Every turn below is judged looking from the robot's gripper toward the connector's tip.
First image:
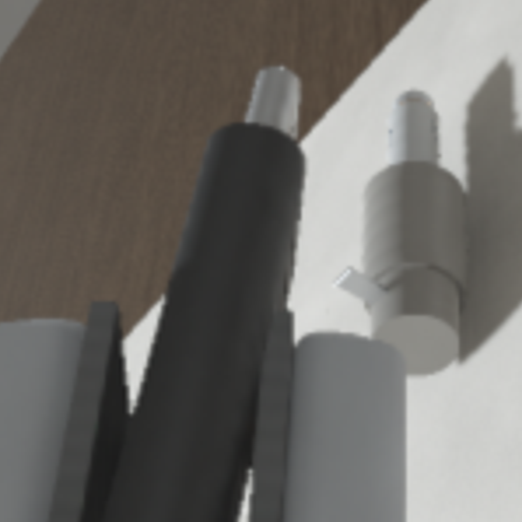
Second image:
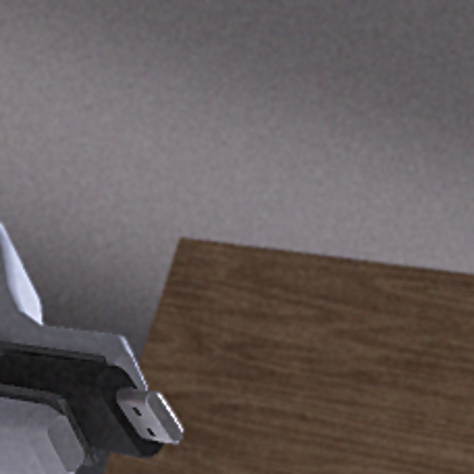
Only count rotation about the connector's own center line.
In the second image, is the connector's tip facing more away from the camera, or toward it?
Toward

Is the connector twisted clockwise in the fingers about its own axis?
Yes
